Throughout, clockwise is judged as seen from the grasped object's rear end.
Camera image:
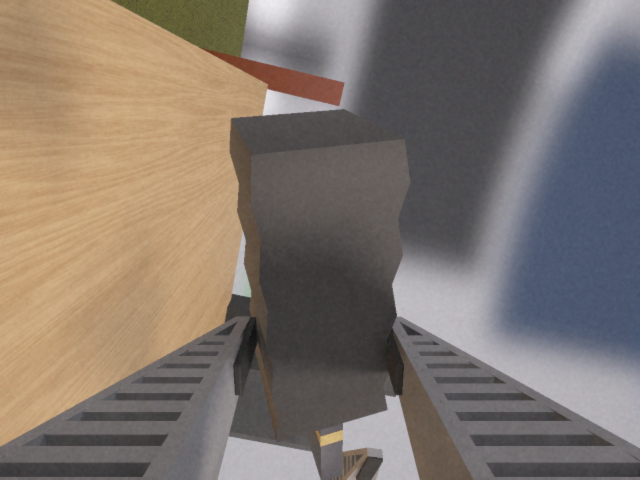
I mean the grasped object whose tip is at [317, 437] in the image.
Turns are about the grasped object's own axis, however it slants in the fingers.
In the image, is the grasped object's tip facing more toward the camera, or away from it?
Away
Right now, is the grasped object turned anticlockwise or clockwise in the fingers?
Anticlockwise
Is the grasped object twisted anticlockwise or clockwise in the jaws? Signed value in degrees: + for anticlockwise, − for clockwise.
17
